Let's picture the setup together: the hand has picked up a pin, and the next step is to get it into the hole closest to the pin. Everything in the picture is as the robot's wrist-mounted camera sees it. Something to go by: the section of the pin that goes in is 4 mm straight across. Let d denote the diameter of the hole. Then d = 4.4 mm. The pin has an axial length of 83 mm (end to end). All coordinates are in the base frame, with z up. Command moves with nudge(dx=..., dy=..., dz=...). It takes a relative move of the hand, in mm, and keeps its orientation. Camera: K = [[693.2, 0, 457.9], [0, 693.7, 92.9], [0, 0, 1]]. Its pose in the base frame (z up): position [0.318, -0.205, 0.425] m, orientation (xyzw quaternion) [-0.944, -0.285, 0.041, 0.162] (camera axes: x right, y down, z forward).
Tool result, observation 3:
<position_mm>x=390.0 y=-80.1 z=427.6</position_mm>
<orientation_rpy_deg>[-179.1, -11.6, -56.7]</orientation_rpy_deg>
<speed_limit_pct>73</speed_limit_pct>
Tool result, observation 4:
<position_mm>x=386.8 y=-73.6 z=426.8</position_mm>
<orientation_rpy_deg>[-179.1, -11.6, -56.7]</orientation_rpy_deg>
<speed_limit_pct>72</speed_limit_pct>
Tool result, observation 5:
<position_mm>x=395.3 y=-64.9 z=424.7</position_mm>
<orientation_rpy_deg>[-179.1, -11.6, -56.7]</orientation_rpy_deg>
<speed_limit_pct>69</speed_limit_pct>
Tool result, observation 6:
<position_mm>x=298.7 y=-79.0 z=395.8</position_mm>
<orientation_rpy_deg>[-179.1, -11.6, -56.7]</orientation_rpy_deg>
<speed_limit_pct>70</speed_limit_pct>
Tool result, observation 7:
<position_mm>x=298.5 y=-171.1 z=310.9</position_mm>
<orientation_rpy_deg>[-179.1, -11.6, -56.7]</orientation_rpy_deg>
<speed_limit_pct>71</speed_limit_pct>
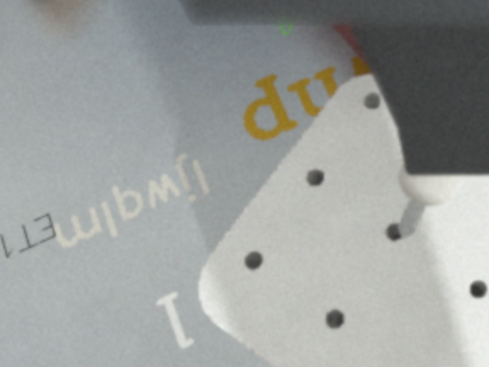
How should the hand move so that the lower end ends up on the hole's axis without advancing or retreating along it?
nudge(dx=-3.2, dy=0.6, dz=0.0)
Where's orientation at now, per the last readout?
[-179.1, -11.6, -56.7]
